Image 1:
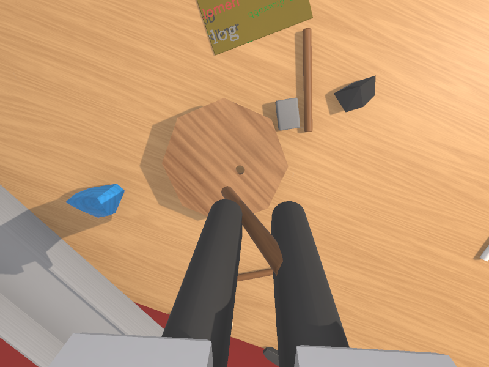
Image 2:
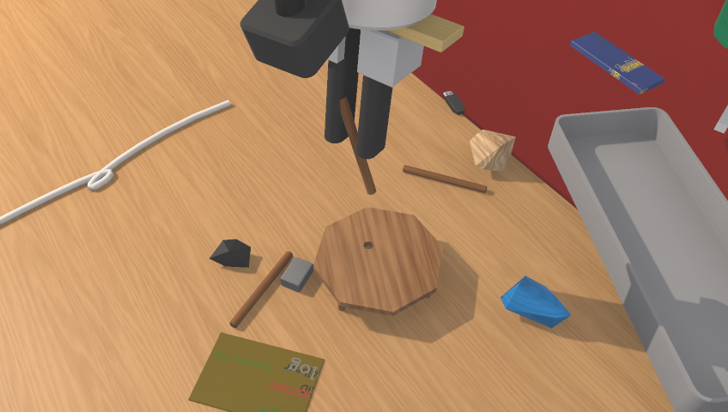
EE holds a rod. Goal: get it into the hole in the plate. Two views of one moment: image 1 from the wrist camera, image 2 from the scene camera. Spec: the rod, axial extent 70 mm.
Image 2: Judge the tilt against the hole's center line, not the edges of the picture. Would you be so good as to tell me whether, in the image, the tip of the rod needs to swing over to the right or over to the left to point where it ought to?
It needs to swing 16° over to the left.

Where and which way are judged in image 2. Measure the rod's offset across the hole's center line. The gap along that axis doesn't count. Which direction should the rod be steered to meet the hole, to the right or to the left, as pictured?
It should be steered to the left.

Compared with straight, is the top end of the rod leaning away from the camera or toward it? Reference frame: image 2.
Away

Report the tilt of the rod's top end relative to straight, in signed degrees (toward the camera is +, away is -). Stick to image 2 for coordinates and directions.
-12°

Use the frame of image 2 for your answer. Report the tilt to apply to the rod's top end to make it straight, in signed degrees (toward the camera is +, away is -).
+12°

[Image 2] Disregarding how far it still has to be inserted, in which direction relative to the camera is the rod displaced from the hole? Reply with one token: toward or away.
toward
